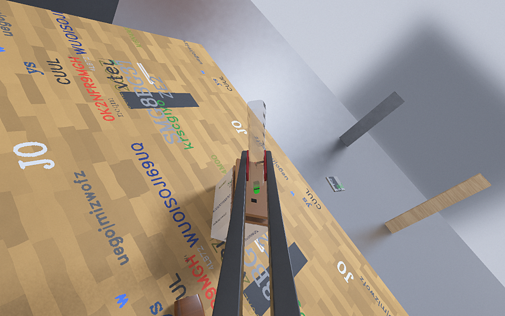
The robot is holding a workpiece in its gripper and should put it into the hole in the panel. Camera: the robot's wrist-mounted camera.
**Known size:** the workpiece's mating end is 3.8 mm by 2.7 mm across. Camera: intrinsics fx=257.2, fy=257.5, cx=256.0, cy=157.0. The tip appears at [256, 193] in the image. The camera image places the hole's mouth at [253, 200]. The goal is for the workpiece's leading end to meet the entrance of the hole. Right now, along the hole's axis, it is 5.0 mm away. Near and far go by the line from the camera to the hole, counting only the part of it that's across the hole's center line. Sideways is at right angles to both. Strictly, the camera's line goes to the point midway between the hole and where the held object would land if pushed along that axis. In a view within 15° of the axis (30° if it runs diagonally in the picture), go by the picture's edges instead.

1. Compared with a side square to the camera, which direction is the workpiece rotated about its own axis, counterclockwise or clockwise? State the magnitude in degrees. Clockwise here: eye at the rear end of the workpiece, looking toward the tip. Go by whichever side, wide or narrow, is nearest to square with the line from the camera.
Unclear from this view: somewhere between 37° clockwise and 22° counterclockwise. I'd look again from closer, or from another side.
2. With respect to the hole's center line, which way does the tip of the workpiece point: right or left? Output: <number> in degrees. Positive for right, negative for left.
+19
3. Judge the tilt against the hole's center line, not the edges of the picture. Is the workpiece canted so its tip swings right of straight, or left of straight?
Right
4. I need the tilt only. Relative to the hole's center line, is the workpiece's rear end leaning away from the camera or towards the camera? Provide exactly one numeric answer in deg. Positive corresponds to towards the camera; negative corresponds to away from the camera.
+10
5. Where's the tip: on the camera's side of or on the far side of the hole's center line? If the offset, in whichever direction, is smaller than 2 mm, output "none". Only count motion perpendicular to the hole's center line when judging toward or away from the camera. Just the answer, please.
far side
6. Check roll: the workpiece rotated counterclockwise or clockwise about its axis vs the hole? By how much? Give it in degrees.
Hard to tell from this view: somewhere between 14° clockwise and 45° counterclockwise. I'd look again from closer, or from another side.
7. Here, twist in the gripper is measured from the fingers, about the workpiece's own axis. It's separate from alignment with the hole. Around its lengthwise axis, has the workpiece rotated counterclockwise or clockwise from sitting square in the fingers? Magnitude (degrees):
Hard to tell from this view: somewhere between 26° clockwise and 33° counterclockwise. A closer look or another angle would help.
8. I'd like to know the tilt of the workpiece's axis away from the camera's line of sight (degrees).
38°
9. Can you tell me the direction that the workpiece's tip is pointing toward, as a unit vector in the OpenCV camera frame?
[0.00, 0.71, 0.70]
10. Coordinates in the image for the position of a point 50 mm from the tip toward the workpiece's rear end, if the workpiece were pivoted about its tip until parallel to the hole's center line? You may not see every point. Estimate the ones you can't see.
[286, 144]
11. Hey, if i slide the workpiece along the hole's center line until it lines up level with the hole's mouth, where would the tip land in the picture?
[253, 197]
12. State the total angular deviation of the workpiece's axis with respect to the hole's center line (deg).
21°
